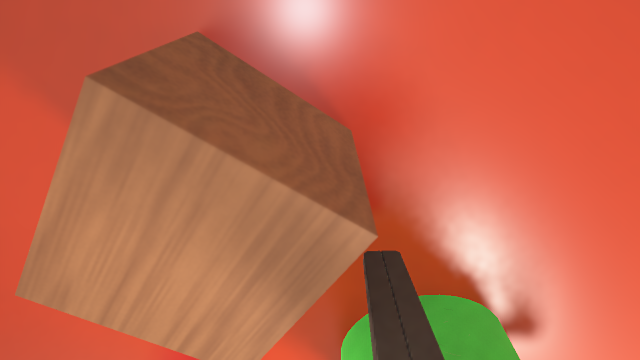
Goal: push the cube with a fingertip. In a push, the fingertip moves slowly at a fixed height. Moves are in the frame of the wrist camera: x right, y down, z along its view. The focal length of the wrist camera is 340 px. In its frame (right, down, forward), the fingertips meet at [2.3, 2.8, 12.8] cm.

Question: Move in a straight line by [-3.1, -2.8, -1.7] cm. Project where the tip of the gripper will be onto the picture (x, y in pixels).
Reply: [295, 179]

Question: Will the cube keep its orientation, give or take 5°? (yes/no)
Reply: no
